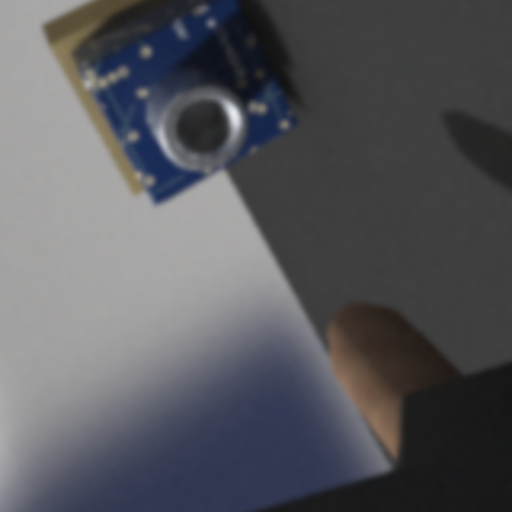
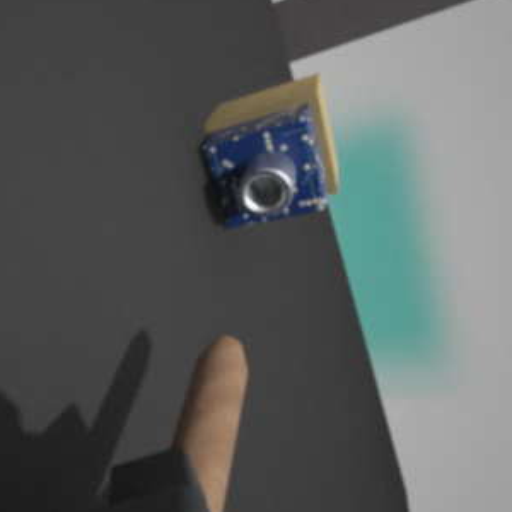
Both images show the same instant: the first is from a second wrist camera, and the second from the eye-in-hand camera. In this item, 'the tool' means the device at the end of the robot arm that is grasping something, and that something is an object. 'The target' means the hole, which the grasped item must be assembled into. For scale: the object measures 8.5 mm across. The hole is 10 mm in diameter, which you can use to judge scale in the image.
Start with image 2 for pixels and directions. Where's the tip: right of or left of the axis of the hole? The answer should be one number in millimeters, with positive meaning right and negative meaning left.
1.0
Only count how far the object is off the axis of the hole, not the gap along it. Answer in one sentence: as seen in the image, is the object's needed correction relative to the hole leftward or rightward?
Its needed correction is leftward.
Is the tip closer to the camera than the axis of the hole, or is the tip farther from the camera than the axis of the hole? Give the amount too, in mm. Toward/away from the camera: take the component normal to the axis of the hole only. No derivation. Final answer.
1.9 mm closer
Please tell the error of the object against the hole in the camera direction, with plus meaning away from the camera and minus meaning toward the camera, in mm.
-1.9 mm
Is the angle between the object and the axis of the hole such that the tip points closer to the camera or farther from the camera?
closer
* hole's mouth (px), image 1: [205, 128]
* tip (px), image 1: [353, 327]
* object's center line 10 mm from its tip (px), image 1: [392, 372]
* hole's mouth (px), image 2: [264, 193]
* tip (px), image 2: [226, 346]
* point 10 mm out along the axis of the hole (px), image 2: [260, 208]
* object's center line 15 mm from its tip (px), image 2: [210, 415]
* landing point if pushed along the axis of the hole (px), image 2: [269, 188]
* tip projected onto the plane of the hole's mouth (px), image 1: [199, 138]
